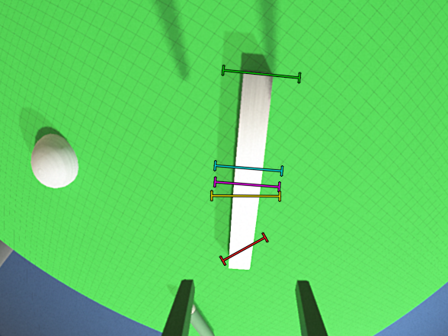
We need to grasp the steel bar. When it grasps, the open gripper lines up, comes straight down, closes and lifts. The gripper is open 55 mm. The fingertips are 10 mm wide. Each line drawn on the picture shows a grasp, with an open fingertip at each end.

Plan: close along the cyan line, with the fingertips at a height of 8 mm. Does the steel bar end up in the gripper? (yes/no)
yes
